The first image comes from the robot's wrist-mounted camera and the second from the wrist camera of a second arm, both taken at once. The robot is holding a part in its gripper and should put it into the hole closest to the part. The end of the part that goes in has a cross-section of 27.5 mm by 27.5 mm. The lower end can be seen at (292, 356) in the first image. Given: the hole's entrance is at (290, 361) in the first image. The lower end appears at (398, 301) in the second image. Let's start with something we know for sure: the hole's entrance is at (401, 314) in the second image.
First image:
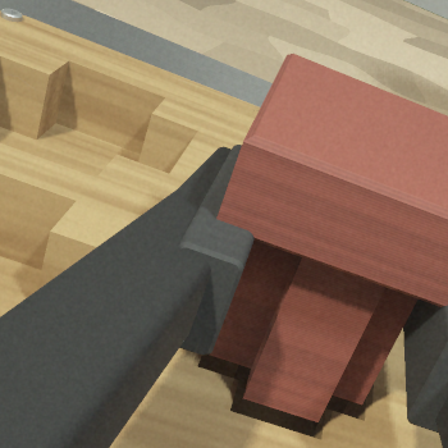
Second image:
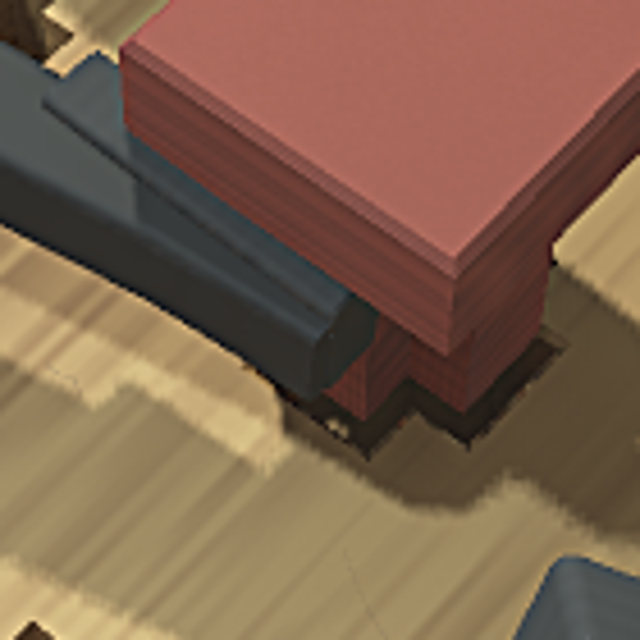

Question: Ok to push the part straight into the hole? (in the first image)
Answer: Yes. It's lined up and straight, so slide it straight in.
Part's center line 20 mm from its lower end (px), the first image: (331, 268)
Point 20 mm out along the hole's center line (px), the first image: (329, 275)
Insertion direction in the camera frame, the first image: [-0.38, 0.81, 0.45]
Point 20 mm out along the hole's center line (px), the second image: (409, 204)
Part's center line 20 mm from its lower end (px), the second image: (407, 190)
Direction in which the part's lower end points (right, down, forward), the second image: [0.00, 0.48, 0.88]
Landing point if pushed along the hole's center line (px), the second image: (398, 310)
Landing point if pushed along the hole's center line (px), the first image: (289, 362)
